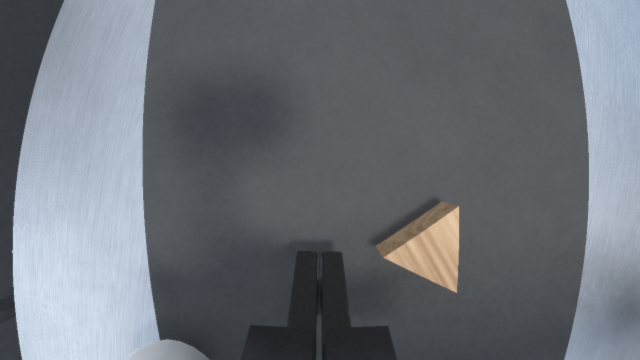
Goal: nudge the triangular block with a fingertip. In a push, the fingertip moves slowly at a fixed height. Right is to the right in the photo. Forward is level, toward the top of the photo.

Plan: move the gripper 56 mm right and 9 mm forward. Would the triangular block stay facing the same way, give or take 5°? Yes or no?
No

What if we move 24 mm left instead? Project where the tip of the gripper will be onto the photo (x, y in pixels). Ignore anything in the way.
(271, 267)

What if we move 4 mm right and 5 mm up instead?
(327, 271)
